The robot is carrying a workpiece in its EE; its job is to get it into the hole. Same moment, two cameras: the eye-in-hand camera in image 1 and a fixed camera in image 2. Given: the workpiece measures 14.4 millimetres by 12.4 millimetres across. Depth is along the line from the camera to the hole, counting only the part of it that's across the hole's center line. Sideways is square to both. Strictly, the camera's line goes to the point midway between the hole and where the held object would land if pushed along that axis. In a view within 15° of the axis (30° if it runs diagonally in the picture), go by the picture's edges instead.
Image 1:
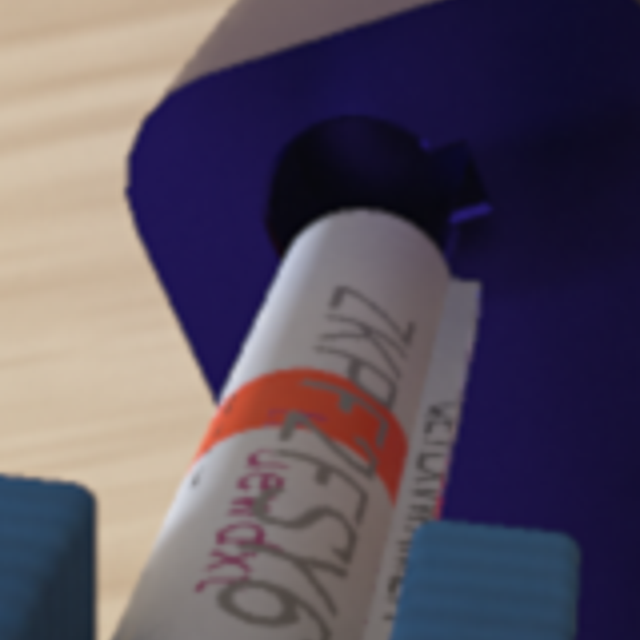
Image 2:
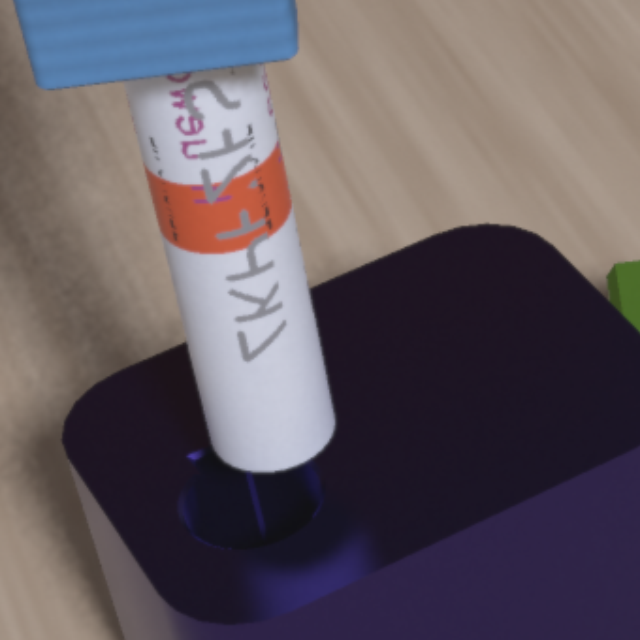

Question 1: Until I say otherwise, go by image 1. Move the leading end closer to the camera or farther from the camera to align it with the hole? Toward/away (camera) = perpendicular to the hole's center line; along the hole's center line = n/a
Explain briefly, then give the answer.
Image 1: leading end at (367, 290), hole at (361, 211)
Image 2: leading end at (273, 428), hole at (251, 496)
Let g be the gap along the axis, d the offset away from image 1's camera, and s the offset to the right in image 1
s ≈ 2.2 mm
In image 1 it looks 5.4 mm out along the axis: 0.35 g + 0.94 d - 0.02 s = 5.4
In image 2 it looks 6.0 mm out along the axis: 0.74 g - 0.26 d + 0.62 s = 6.0
Solving: g = 7.3 mm, d = 3.1 mm
Answer: Closer

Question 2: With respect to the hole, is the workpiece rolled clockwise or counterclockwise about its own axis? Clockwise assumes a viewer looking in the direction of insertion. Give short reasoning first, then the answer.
Across its leading end, its midline runs from (268, 279) to (464, 302)
Matched to the hole, that would run from (275, 317) to (459, 263)
So it's rolled about 25° clockwise
Answer: Clockwise

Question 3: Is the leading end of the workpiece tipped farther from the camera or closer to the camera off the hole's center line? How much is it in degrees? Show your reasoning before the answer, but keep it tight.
If it were straight, the workpiece would be seen about 22° from end-on
It's seen about 23° from end-on
Its back end leans 23 - 22 = 1° farther from the camera, so its leading end points closer to the camera
Answer: 1° closer

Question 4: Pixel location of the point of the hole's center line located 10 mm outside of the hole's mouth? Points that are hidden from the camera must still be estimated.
(345, 256)

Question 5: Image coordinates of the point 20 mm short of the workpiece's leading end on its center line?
(326, 408)

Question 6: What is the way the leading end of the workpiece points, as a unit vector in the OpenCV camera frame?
[-0.01, -0.44, 0.90]

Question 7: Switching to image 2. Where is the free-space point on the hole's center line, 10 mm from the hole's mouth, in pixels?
(233, 423)

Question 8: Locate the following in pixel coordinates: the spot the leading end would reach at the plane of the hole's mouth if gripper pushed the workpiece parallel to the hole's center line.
(285, 481)

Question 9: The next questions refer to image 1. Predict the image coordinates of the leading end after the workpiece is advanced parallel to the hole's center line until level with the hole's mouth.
(377, 256)

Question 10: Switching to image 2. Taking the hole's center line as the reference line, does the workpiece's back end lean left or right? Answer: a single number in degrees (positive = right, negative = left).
1

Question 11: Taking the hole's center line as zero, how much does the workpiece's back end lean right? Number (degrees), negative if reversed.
1
